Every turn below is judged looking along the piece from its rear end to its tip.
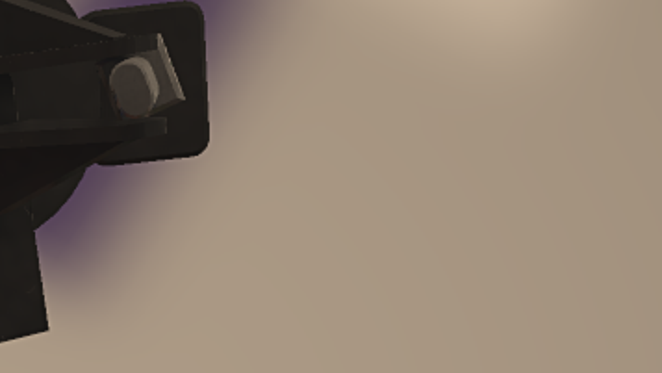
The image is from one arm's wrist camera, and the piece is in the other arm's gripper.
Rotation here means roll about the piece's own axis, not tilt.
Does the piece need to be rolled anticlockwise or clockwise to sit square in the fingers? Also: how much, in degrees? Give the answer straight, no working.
16 degrees anticlockwise
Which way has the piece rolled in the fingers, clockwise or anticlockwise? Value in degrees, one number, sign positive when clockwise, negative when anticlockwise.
16
